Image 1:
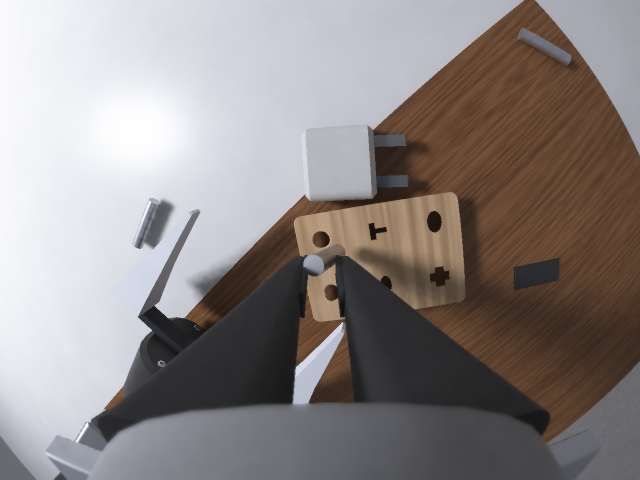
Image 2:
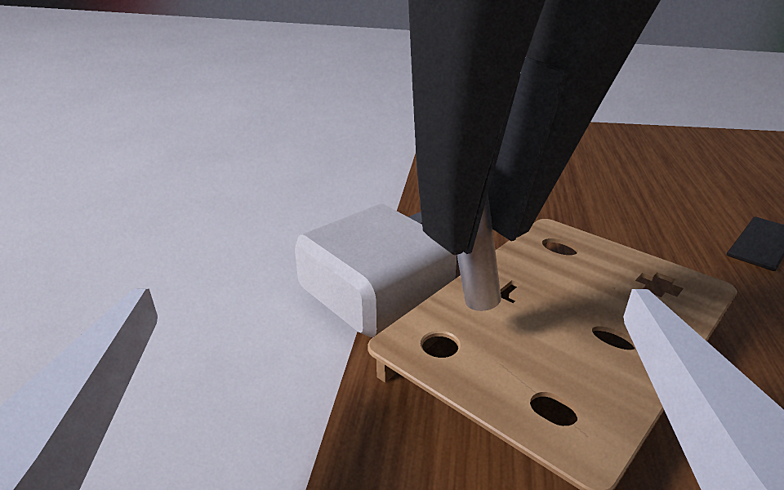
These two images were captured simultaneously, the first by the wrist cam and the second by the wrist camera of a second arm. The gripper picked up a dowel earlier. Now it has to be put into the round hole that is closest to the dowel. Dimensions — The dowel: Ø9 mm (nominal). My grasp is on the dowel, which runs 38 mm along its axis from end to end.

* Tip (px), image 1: [337, 252]
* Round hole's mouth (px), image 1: [321, 239]
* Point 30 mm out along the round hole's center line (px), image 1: [312, 253]
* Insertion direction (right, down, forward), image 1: [0.15, -0.22, 0.96]
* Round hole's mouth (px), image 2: [440, 343]
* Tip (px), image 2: [483, 299]
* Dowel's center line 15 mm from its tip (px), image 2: [475, 249]
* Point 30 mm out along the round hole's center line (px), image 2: [446, 243]
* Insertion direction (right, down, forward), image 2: [0.00, 0.85, 0.52]
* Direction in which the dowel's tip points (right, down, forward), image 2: [0.20, 0.82, 0.53]
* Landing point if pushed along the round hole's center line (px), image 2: [479, 336]
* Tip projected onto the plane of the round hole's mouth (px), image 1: [339, 247]
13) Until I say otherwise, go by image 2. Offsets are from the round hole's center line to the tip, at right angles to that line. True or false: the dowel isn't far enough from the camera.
False
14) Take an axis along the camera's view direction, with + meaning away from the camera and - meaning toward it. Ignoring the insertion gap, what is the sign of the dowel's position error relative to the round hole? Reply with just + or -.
+
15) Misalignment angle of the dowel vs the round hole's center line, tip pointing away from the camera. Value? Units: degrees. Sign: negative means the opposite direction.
3
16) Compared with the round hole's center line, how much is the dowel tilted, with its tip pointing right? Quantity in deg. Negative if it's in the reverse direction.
11
